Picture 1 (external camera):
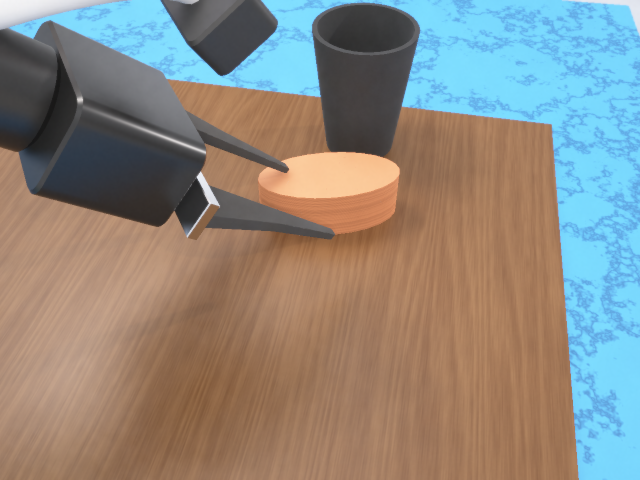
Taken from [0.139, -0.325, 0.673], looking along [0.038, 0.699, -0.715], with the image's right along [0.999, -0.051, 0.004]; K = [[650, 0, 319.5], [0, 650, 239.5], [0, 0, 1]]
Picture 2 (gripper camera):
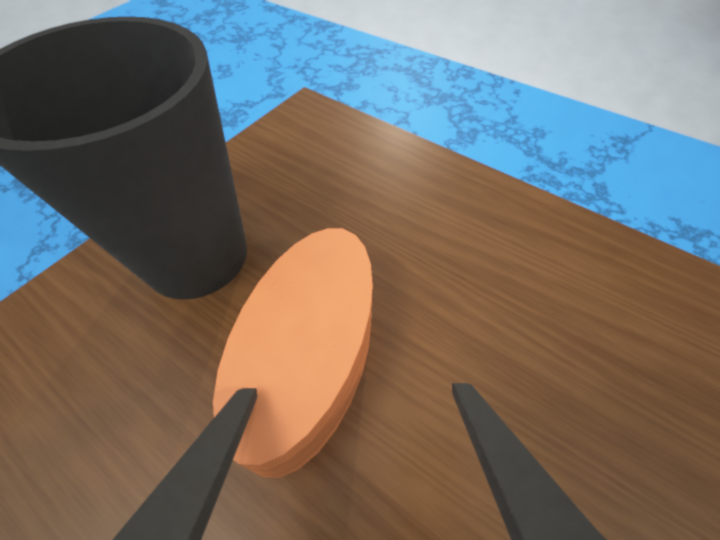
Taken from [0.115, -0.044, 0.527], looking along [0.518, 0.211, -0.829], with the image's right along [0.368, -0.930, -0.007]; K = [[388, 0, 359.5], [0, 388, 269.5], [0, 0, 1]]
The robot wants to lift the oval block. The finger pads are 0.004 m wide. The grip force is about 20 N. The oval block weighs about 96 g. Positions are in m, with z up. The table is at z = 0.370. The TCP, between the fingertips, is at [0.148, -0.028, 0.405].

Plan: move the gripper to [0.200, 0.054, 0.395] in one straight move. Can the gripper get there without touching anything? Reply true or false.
false

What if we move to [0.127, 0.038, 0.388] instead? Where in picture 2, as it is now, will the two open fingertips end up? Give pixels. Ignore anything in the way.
[74, 393] and [245, 389]

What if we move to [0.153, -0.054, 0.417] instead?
[334, 399] and [551, 393]

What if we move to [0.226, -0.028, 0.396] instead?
[352, 231] and [491, 228]

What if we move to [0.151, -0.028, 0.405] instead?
[261, 384] and [454, 380]

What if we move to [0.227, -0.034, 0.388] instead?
[365, 244] and [500, 241]

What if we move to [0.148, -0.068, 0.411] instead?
[376, 438] and [594, 432]

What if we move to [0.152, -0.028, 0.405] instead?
[263, 380] and [455, 376]
